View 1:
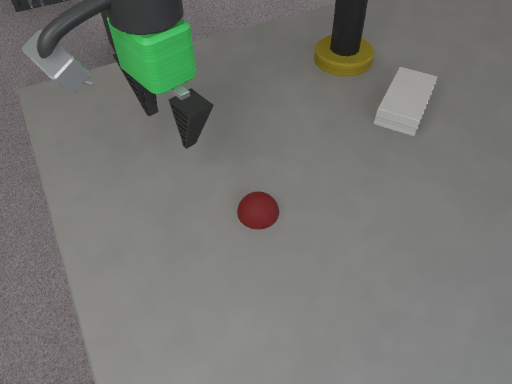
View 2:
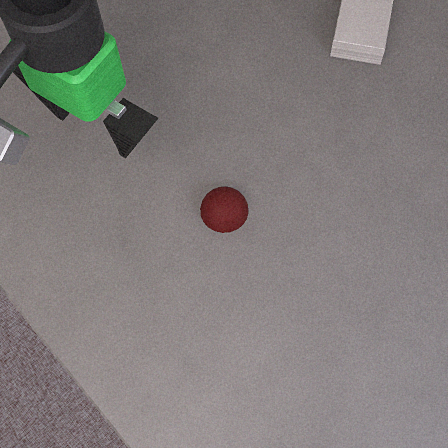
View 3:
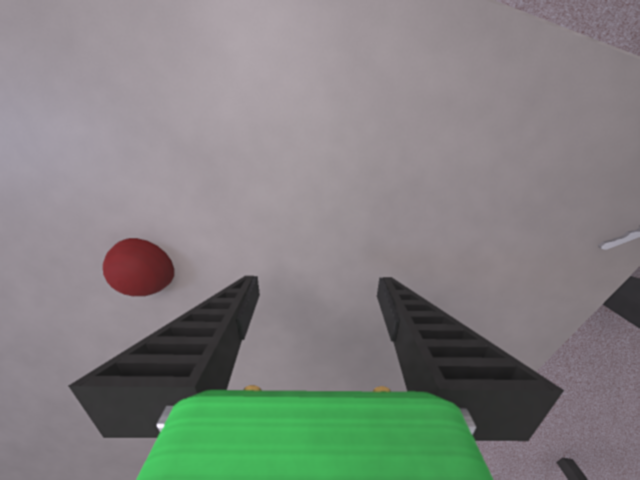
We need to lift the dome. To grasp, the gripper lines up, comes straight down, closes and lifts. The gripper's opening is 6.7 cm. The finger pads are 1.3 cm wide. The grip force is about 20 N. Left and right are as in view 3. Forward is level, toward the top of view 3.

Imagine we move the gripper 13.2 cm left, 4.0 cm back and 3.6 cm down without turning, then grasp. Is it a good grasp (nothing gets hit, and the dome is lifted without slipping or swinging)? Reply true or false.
false

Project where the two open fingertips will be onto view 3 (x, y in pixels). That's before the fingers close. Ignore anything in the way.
(104, 299) and (191, 300)

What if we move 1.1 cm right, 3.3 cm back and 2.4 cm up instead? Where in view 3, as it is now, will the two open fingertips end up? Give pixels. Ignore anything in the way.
(275, 362) and (400, 363)

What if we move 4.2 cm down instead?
(272, 250) and (365, 251)

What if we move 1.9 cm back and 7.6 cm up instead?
(212, 475) and (420, 476)

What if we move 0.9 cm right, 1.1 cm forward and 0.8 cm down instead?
(275, 261) and (391, 262)

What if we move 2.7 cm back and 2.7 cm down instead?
(271, 293) and (365, 294)

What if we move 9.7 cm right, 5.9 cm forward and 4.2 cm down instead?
(422, 164) and (531, 166)

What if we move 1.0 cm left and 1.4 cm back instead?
(245, 304) and (359, 305)
